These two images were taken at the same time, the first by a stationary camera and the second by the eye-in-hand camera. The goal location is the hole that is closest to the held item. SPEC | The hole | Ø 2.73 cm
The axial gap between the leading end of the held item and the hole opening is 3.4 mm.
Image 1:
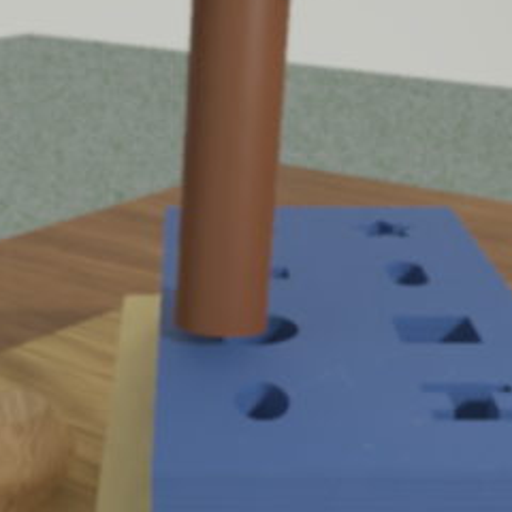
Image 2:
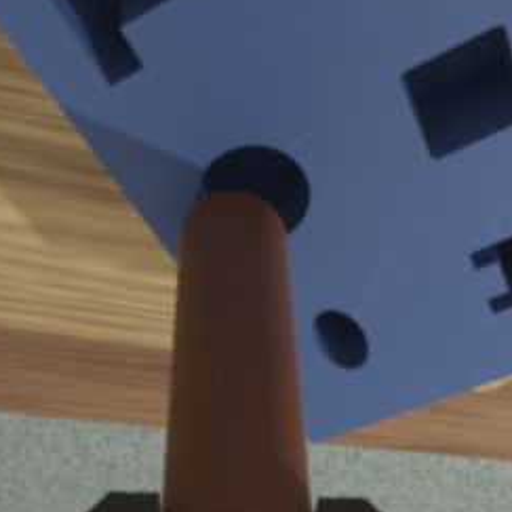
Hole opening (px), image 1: [251, 328]
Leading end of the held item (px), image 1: [220, 324]
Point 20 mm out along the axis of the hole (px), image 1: [253, 262]
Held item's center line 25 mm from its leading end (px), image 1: [225, 237]
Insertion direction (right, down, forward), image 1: [0.00, 0.93, 0.36]
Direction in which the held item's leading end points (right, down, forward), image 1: [-0.05, 0.96, 0.27]
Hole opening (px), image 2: [254, 197]
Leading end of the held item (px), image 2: [233, 241]
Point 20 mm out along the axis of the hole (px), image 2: [255, 249]
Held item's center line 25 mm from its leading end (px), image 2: [234, 298]
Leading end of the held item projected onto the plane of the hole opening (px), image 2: [233, 232]
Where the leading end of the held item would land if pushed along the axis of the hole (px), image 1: [220, 336]

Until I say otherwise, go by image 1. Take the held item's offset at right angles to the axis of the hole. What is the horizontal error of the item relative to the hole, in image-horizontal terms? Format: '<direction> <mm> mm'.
left 9.0 mm

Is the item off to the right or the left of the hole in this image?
The left

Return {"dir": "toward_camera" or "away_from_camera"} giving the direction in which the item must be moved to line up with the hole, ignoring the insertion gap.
{"dir": "away_from_camera"}

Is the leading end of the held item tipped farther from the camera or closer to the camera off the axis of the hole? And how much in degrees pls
6 degrees closer

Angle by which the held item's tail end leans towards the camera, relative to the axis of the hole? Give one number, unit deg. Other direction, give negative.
-6

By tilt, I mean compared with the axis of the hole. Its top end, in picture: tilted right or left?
right

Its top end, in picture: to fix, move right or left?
left
